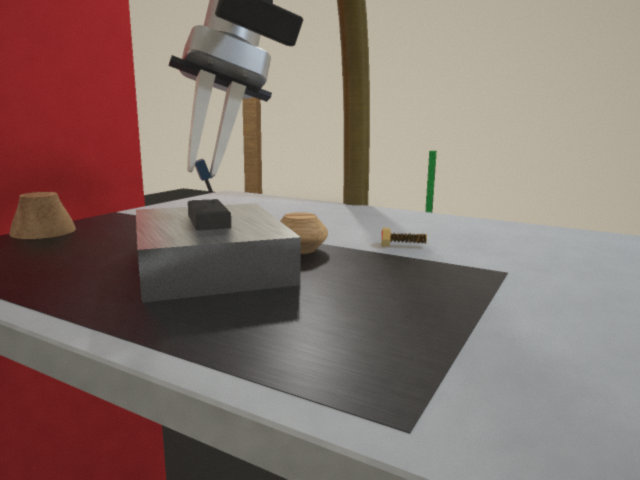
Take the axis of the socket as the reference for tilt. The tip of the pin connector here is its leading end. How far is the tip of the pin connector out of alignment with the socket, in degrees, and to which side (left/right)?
19 degrees, right
